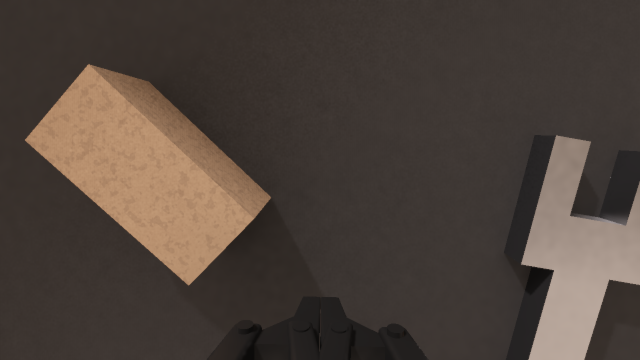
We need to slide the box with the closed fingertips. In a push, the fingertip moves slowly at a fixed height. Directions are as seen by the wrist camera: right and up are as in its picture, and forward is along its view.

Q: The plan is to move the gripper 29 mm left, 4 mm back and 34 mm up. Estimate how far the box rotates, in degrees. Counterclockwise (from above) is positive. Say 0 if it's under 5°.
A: 0

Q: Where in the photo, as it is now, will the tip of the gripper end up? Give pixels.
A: (231, 226)
